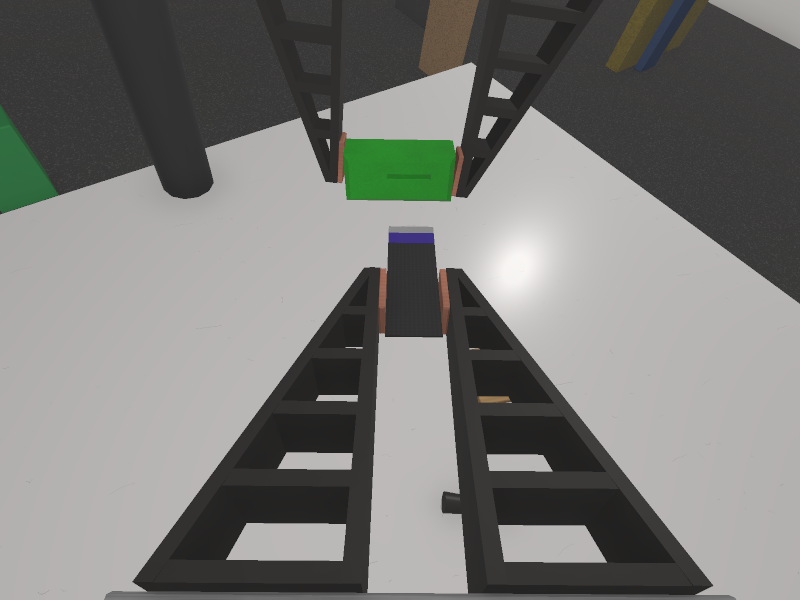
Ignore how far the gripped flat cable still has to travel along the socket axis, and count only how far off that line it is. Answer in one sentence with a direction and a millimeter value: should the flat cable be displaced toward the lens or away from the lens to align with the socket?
It should be displaced 6.4 mm toward the lens.
